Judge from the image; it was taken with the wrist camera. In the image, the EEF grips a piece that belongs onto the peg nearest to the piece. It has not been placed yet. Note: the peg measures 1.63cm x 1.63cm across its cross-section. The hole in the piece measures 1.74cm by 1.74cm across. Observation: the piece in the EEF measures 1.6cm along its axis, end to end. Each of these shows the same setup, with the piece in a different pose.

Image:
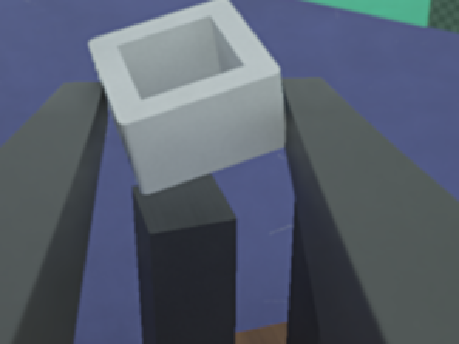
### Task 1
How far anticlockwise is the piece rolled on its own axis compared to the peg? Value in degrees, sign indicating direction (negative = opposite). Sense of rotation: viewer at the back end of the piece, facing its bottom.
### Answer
1
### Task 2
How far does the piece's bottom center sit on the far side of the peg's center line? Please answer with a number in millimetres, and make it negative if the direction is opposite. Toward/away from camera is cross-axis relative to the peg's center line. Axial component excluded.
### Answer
1.1
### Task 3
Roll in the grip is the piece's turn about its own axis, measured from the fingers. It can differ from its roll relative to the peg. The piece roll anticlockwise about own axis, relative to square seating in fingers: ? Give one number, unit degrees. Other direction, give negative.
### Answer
17
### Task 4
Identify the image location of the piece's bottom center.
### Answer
(193, 125)
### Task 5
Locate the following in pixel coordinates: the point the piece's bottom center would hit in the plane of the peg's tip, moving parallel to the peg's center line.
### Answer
(195, 198)
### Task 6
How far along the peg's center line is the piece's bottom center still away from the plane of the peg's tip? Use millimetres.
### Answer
15.6 mm

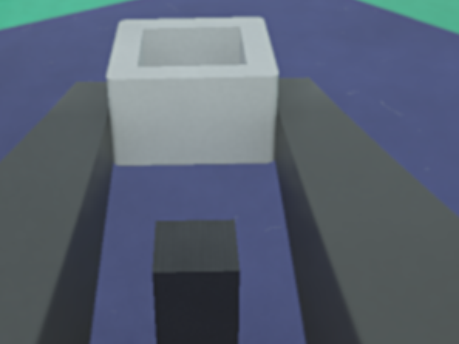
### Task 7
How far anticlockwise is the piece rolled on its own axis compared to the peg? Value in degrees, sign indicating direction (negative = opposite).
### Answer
0
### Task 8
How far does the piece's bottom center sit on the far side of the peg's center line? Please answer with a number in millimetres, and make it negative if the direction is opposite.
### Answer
0.0
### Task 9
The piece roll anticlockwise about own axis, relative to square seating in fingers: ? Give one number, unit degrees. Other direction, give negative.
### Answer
0
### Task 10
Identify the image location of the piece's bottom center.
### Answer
(193, 127)
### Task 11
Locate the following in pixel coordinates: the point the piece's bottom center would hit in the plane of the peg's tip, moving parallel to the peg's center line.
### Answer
(195, 244)
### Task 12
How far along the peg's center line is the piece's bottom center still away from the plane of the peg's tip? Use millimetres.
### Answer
26.0 mm

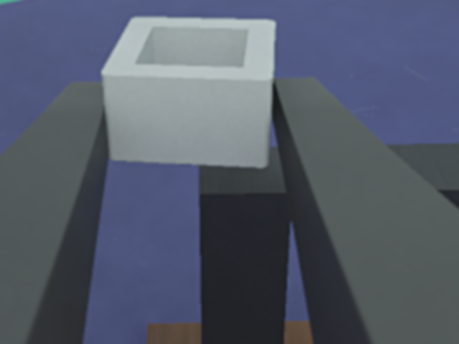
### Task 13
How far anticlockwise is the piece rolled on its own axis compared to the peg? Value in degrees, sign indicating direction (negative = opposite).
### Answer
-7
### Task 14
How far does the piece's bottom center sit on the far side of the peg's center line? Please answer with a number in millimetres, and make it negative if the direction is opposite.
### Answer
-1.2
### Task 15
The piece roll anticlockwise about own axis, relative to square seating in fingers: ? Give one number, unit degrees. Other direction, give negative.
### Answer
-7
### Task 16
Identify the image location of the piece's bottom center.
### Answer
(196, 127)
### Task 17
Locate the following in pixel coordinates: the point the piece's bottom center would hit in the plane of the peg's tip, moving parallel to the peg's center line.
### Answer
(196, 172)
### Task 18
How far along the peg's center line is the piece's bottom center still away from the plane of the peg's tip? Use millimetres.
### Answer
9.4 mm

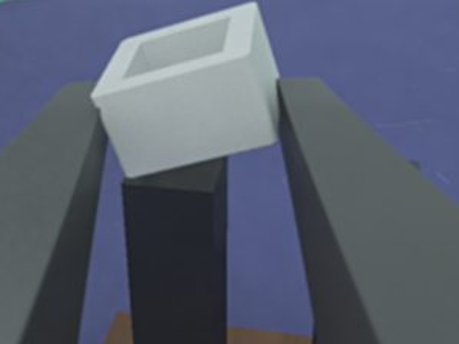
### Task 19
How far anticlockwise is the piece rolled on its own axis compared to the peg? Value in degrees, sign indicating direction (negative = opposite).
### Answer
5
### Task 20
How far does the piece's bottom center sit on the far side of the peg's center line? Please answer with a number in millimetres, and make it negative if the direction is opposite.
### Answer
1.0
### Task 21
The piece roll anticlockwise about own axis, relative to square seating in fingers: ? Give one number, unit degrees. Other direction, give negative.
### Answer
-8
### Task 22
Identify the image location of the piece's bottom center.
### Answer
(207, 125)
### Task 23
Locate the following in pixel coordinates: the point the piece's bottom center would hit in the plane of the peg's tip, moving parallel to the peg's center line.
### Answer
(207, 160)
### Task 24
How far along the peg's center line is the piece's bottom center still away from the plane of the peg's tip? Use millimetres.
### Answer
7.1 mm
